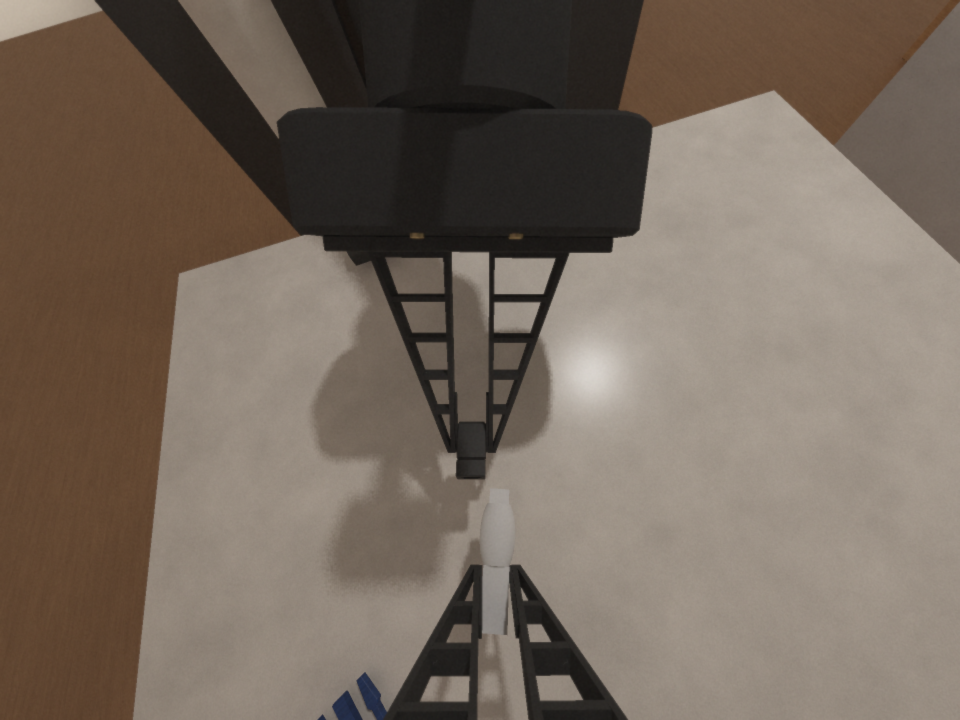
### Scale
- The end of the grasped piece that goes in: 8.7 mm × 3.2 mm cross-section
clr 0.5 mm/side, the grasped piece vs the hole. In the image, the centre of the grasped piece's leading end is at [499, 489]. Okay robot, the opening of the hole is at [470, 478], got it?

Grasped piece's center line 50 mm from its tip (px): [493, 628]
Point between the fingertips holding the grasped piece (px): [495, 570]
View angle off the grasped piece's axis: 80°
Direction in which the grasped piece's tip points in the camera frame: [0.06, -0.86, 0.51]
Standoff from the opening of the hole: 5.0 mm
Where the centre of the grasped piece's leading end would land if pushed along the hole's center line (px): [499, 477]
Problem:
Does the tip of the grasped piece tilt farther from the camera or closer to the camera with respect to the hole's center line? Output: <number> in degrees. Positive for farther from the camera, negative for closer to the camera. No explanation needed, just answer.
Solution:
1
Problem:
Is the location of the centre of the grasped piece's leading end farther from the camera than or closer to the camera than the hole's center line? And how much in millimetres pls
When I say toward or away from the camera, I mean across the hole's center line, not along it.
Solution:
Hard to tell from this view: somewhere between 7.0 mm closer and 4.0 mm farther. A closer look or another angle would help.
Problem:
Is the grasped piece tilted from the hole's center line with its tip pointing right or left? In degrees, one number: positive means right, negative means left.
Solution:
4
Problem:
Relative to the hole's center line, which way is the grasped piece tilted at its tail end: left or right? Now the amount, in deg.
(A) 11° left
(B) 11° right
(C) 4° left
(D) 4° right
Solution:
C
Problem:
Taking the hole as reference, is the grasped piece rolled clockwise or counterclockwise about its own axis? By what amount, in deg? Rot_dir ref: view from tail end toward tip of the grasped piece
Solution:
0°
